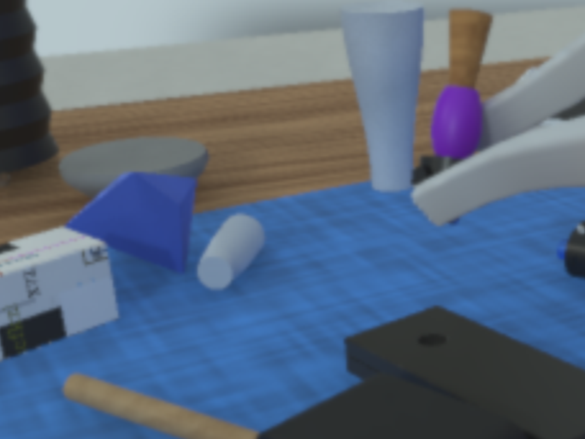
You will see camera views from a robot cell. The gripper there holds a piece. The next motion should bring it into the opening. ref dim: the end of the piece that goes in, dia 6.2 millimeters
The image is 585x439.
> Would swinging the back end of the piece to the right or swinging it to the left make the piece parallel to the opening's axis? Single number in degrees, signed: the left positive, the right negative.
10

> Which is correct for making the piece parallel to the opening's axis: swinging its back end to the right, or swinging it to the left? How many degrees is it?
10 degrees left

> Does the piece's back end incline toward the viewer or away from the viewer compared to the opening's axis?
Away

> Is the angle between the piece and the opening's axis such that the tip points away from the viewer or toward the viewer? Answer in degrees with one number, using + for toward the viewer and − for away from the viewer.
19
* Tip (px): (444, 223)
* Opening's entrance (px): (432, 339)
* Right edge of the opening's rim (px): (447, 338)
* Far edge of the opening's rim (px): (432, 333)
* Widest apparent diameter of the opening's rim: 30 px
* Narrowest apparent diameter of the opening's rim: 12 px
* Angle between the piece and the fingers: 67 degrees
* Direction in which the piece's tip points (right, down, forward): [-0.13, 0.99, 0.07]
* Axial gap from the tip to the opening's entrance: 29.7 mm
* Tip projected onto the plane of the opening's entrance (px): (449, 342)
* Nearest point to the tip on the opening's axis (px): (426, 221)
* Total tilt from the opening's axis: 22 degrees
